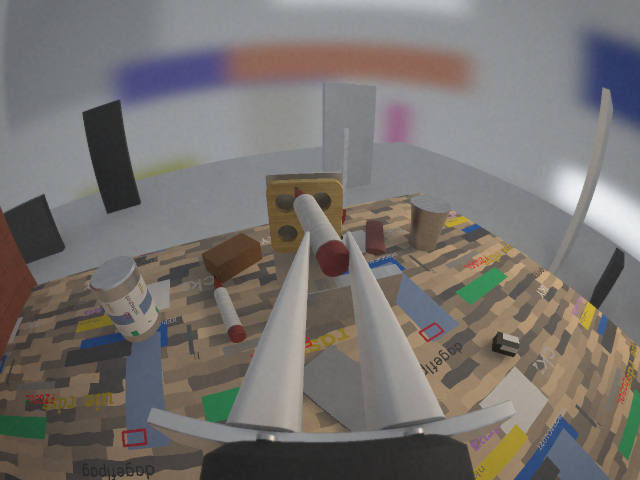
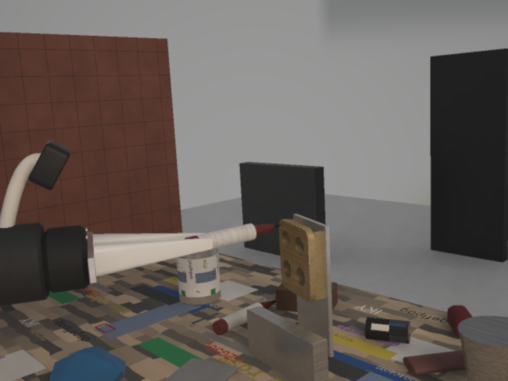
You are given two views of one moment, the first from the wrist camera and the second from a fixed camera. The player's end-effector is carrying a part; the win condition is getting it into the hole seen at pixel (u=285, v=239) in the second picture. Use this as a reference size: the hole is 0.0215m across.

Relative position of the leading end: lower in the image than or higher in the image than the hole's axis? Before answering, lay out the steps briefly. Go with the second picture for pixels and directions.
Leading end at [280, 225], hole at [285, 239]
Gap along the axis ≈ 11.0 mm
Pushed straight in, it lands at [288, 223]
Its miss has a component of 15.1 px toward the top of the picture
Scale that way ≈ 0.86 px/mm
Offset = 15.1 / 0.86 = 17.6 mm
Final answer: higher
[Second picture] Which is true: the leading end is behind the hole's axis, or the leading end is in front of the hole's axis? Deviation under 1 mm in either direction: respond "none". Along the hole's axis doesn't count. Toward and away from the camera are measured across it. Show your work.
The second picture: leading end at [280, 225], hole at [285, 239]
The first picture: leading end at [295, 187], hole at [285, 203]
Let g be the gap along the axis, d the offset away from the second picture's camera, and s the offset downward in the second picture
s ≈ -17.5 mm
In the second picture it looks 3.7 mm out along the axis: 0.92 g + 0.4 d + 0.01 s = 3.7
In the first picture it looks 7.6 mm across the axis (right is positive): -0.92 d + 0.4 s = 7.6
Solving: g = 11.1 mm, d = -15.9 mm
Final answer: in front
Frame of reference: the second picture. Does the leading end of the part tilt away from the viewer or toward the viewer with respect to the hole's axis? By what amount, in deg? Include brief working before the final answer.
If it were straight, the part would be seen about 67° from end-on
It's seen about 56° from end-on
Its back end leans 67 - 56 = 11° toward the viewer, so its leading end points away from the viewer
Final answer: 11° away
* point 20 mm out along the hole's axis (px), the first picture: [284, 212]
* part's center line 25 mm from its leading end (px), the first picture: [300, 197]
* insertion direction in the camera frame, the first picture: [-0.08, -0.53, 0.84]
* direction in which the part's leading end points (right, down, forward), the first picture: [-0.28, -0.53, 0.80]
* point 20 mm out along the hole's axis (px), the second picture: [270, 241]
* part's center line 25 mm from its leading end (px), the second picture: [262, 229]
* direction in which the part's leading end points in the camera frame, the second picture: [0.83, -0.15, 0.53]
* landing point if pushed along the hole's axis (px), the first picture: [295, 183]
